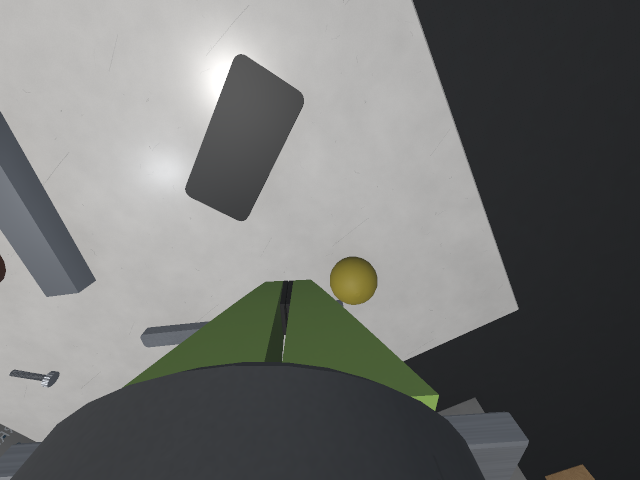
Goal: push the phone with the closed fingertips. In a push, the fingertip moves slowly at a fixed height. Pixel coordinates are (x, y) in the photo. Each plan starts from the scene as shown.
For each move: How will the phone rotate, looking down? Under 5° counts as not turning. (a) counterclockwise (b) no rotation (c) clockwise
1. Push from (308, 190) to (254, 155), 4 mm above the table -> b
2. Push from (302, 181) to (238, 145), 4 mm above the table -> b
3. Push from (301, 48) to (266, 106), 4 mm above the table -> b
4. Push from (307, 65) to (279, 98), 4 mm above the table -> b
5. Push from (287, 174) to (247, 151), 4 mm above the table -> b
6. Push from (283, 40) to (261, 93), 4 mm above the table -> b
